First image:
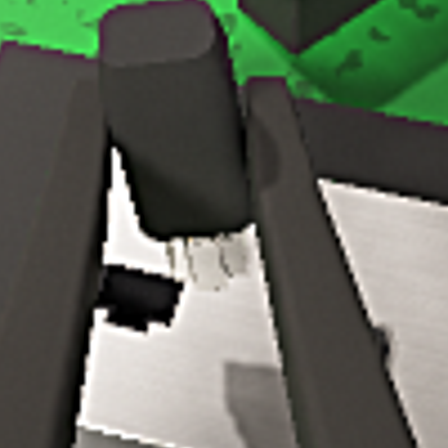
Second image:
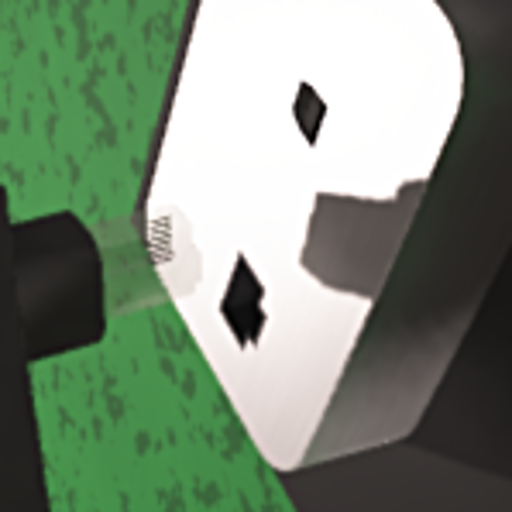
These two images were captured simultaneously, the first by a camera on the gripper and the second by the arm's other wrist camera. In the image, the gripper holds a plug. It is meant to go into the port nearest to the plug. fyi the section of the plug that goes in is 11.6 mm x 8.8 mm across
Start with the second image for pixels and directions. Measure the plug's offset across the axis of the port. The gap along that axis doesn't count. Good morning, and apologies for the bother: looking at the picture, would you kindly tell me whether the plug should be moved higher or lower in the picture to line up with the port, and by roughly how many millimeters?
Lower, by 9.0 mm
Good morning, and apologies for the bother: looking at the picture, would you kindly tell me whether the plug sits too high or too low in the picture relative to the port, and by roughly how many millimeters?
Too high, by 9.0 mm
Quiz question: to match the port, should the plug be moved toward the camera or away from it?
Away from it
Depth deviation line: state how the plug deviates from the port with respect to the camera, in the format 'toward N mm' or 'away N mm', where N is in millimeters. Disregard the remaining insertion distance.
toward 8.5 mm
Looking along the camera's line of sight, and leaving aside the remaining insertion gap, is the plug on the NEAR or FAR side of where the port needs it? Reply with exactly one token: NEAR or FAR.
NEAR
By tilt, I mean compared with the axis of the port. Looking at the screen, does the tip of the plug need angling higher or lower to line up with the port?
Lower
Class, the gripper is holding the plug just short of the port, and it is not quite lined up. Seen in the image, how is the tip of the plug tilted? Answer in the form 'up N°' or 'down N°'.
up 4.2°
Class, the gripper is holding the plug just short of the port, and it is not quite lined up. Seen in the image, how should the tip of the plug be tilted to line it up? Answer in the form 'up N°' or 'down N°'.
down 4.2°
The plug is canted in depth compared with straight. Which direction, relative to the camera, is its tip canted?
Toward the camera
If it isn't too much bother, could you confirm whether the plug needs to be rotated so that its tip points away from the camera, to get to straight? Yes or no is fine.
Yes
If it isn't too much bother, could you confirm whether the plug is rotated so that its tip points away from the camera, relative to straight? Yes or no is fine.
No
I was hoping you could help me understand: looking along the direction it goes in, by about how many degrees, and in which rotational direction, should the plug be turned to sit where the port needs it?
16.7° clockwise
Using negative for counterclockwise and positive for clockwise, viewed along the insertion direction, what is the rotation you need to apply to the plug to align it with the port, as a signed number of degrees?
+16.7°
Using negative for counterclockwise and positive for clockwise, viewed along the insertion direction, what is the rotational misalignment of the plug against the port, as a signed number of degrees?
-16.7°
